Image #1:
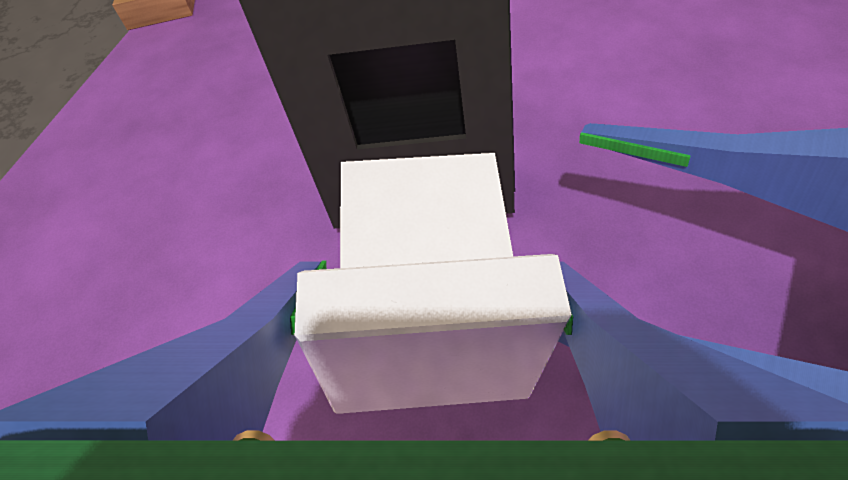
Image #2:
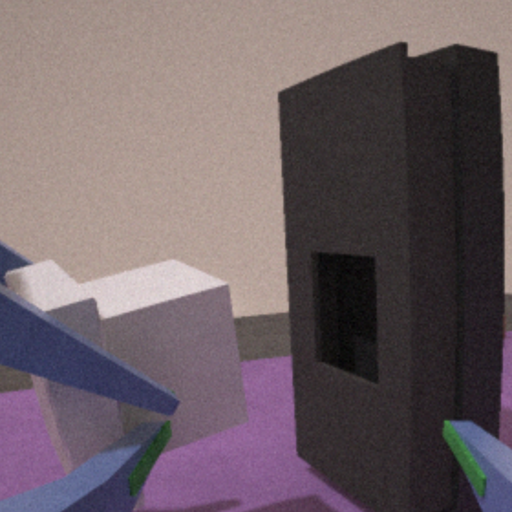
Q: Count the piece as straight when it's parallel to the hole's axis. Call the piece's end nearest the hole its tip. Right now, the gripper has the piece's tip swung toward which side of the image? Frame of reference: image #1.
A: Left

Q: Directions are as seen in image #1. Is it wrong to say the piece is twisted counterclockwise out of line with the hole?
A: Yes

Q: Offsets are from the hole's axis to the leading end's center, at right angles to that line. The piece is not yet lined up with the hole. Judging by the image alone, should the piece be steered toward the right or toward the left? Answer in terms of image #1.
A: Toward the left

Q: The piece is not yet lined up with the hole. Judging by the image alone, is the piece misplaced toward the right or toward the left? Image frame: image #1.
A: Toward the right

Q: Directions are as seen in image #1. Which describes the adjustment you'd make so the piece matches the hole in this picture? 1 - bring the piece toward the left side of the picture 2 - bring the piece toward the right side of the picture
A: 1

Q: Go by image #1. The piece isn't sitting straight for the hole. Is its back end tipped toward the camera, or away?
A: Away

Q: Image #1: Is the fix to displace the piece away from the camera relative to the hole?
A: Yes

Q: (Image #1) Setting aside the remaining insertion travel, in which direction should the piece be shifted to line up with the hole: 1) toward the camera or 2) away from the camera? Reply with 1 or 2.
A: 2

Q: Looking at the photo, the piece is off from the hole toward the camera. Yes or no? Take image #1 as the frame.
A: Yes
